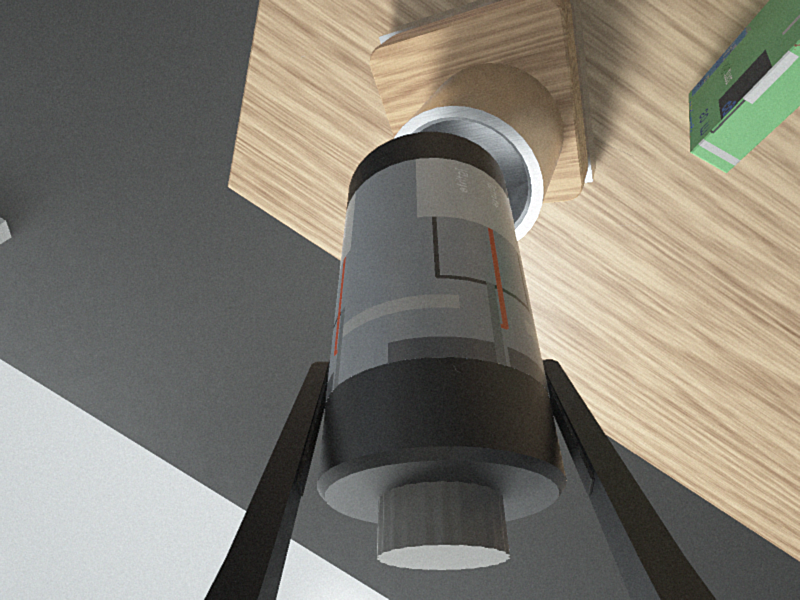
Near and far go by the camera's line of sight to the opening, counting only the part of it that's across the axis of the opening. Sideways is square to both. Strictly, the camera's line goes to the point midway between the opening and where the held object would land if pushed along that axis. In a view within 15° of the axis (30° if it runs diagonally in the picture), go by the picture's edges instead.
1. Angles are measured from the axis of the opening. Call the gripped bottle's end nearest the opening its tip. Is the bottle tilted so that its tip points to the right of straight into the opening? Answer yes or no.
no

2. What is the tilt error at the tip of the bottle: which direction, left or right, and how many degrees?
Left, 24°

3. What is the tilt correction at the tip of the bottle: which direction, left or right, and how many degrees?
Right, 24°

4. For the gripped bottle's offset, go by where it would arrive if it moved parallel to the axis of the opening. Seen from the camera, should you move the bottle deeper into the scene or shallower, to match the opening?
Deeper

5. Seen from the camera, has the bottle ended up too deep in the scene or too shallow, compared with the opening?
Too shallow

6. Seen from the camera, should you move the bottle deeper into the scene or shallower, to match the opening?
Deeper

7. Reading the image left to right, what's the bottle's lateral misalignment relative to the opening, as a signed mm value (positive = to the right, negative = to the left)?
-9 mm
